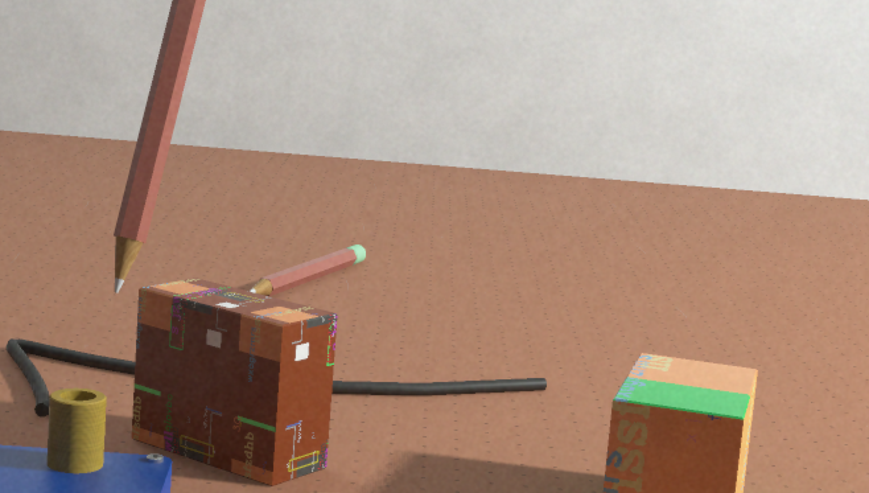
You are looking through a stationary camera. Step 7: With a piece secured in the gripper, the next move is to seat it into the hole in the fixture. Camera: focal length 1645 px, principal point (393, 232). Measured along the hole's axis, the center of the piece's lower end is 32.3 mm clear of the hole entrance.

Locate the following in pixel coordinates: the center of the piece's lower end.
(116, 292)
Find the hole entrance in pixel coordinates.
(78, 395)
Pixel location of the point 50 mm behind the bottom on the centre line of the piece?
(154, 138)
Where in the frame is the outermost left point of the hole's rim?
(59, 395)
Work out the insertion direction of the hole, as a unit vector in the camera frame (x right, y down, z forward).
[-0.08, 0.98, 0.18]
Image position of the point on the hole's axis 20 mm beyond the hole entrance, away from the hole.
(80, 333)
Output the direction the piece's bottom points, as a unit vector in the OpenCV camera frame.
[-0.22, 0.97, -0.12]
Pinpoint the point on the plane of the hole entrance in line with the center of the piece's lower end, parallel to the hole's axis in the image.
(111, 392)
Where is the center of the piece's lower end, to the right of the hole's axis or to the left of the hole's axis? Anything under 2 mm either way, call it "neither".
right
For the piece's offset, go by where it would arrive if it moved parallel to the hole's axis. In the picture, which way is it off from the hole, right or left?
right
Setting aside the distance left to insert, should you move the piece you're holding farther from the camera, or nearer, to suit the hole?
Nearer
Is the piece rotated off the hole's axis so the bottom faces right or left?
left
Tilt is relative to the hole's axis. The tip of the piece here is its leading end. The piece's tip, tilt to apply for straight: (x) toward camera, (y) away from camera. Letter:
y
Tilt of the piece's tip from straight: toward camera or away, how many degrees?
Toward, 15.8°
